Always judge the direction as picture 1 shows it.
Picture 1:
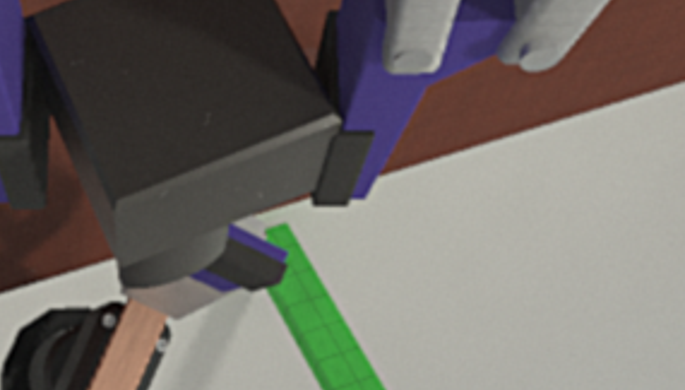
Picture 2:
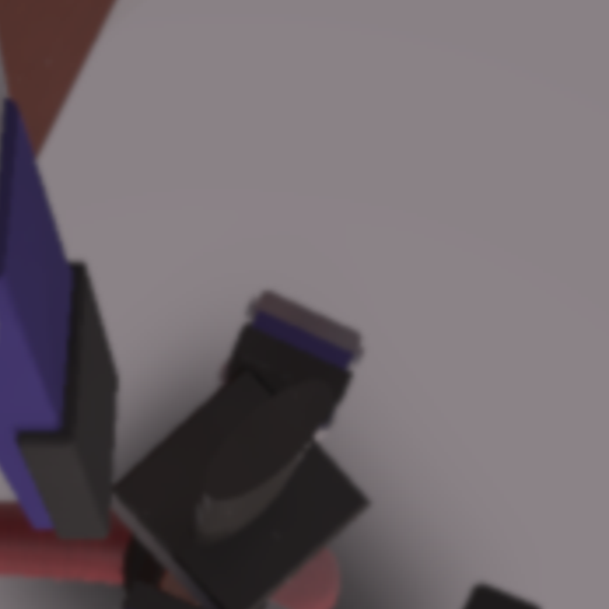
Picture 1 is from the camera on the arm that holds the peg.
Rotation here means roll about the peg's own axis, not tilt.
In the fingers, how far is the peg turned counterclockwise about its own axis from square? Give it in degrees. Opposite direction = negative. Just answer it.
24

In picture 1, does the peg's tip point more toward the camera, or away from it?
Away

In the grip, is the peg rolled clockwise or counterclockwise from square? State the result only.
Counterclockwise
